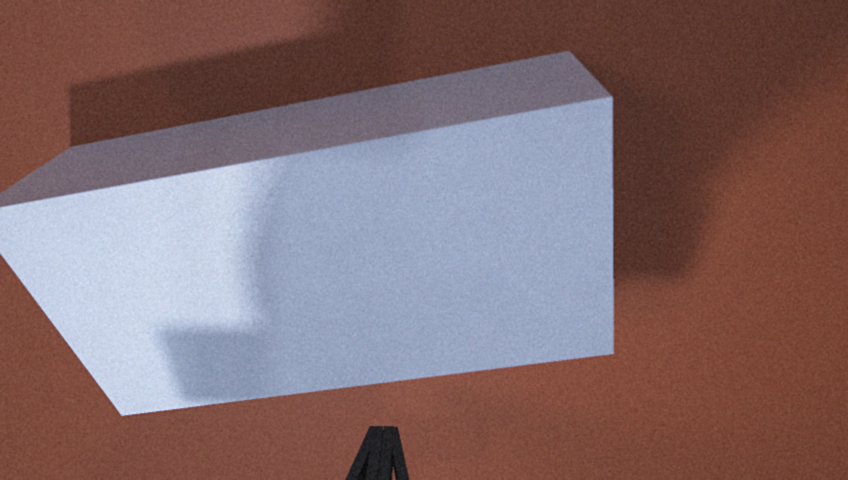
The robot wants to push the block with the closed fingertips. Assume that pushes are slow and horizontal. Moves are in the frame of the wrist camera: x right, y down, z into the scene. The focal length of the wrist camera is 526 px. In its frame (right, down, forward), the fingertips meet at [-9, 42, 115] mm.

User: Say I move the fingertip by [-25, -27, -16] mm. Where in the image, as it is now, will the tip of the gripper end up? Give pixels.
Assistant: [246, 323]

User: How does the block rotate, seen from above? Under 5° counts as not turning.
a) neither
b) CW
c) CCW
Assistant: b
